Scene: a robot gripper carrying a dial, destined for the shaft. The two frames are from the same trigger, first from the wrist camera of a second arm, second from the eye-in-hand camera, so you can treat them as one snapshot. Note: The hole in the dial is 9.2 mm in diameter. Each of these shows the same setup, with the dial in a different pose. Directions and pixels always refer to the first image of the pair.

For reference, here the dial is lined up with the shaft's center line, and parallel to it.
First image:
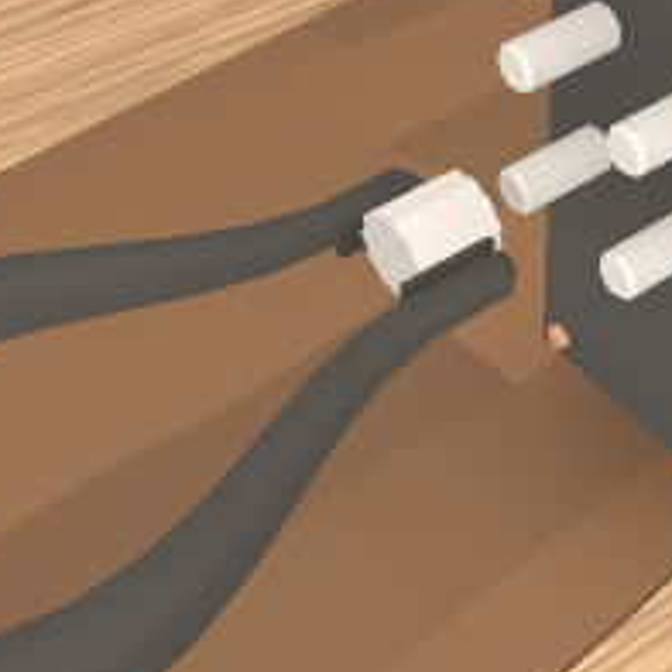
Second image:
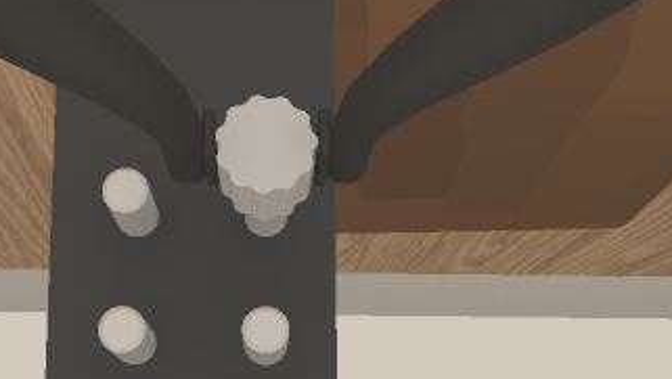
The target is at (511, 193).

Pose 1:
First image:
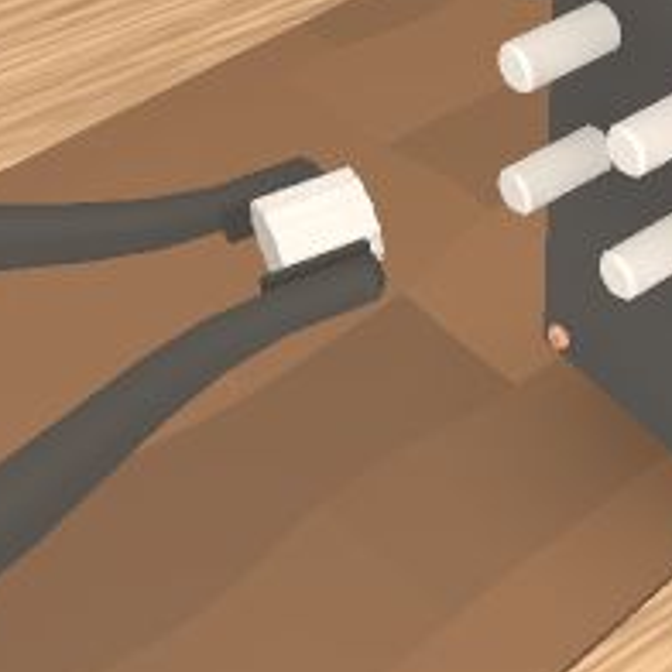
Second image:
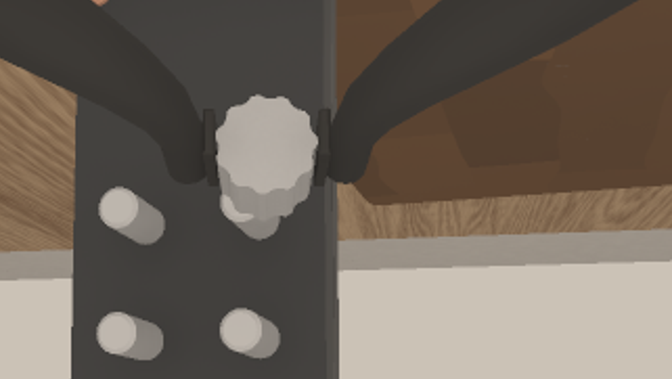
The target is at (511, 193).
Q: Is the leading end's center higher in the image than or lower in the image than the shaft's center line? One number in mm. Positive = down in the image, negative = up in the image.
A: -8.7
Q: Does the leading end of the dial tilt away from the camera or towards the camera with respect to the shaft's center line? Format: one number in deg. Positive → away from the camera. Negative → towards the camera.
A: -10
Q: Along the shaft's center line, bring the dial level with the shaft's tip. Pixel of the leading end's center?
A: (474, 156)
